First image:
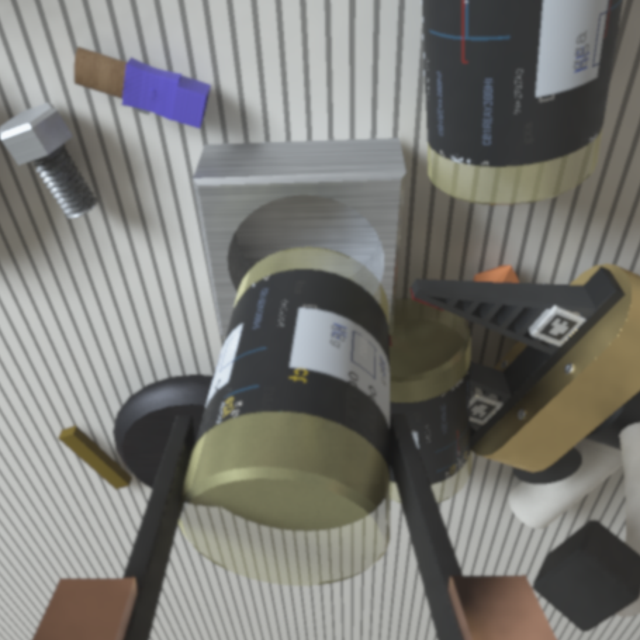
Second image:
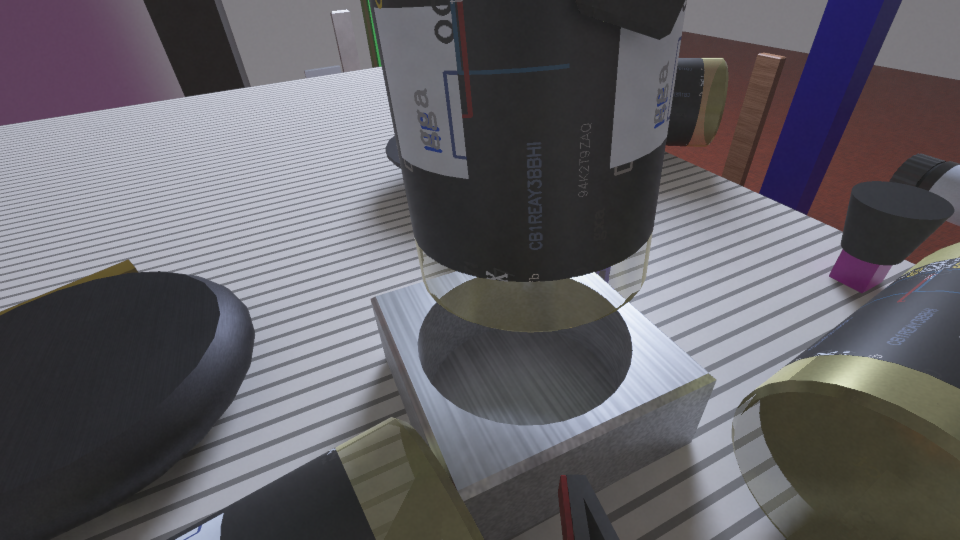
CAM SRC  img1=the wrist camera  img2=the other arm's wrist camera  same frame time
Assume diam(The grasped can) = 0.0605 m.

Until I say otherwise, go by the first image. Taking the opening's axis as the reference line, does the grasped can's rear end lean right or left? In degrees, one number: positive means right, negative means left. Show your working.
Leading end at (312, 309)
50 mm back along its center line: (300, 400)
If it were straight, that would be at (309, 399)
The difference has a component of 9.3 px left
At about 2.93 px/mm, that's 9.3 / 2.93 = 3.2 mm
Its rear end leans asin(3.2 / 50) = 4° that way, so its leading end points right
Final answer: -4
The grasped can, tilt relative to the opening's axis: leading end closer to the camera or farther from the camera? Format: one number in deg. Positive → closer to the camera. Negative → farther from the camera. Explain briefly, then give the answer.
If it were straight, the grasped can would be seen about 38° from end-on
It's seen about 39° from end-on
Its rear end leans 39 - 38 = 1° farther from the camera, so its leading end points closer to the camera
Final answer: +1
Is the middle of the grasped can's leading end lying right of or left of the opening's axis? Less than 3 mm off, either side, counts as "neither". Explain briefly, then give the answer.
Leading end at (312, 309), opening at (305, 267)
Gap along the axis ≈ 30.2 mm
Pushed straight in, it lands at (313, 266)
Its miss has a component of 8.5 px right
Scale that way ≈ 2.3 px/mm
Offset = 8.5 / 2.3 = 3.7 mm
Final answer: right
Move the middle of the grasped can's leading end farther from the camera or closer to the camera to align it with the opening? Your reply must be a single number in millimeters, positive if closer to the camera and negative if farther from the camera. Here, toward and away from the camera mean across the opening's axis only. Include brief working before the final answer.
The first image: leading end at (312, 309), opening at (305, 267)
The second image: leading end at (531, 263), opening at (522, 333)
Let g be the gap along the axis, d the offset away from the first image's camera, and s the offset to the right in the first image
s ≈ 3.7 mm
In the first image it looks 16.4 mm out along the axis: 0.56 g + 0.83 d - 0.01 s = 16.4
In the second image it looks 19.2 mm out along the axis: 0.71 g - 0.3 d - 0.64 s = 19.2
Solving: g = 30.1 mm, d = -0.5 mm
Final answer: -0.5
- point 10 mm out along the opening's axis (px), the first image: (304, 280)
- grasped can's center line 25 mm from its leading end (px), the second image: (528, 179)
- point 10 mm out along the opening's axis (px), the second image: (523, 310)
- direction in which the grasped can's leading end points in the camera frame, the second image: [0.09, 0.83, 0.55]
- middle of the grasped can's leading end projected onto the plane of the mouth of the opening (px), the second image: (529, 340)
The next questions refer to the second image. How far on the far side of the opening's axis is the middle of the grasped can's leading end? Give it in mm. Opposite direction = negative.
-3.1
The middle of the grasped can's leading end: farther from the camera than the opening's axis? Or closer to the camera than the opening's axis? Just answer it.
closer
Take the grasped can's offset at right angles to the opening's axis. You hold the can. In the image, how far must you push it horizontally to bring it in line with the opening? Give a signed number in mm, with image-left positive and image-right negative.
+2.2 mm
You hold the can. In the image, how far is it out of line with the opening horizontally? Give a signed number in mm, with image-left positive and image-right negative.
-2.2 mm
